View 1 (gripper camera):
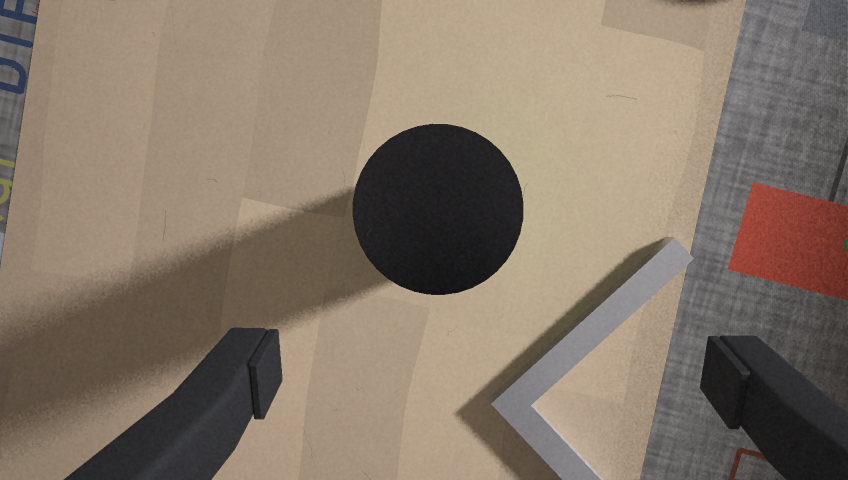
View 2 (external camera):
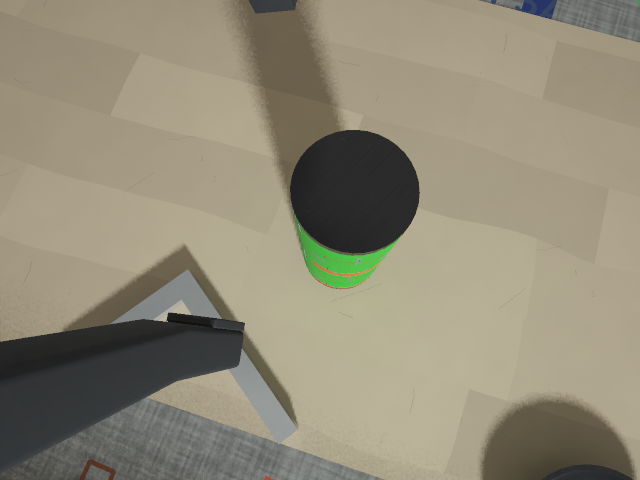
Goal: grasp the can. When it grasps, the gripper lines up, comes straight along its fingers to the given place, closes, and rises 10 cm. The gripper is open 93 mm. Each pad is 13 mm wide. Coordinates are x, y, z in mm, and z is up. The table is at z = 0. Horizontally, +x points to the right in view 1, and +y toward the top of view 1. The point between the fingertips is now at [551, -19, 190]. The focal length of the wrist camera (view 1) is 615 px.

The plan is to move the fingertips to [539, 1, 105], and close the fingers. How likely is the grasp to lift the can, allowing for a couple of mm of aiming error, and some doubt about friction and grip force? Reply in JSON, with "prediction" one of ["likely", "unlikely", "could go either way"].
{"prediction": "likely"}

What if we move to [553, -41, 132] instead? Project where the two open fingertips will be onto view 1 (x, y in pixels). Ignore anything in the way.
[334, 377] and [628, 382]

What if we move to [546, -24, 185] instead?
[264, 369] and [671, 376]

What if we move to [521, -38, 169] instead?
[187, 403] and [545, 410]

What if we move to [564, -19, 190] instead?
[338, 355] and [763, 362]

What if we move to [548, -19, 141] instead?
[313, 315] and [624, 320]

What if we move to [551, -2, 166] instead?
[304, 268] and [665, 272]

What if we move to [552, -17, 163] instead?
[309, 324] and [662, 329]
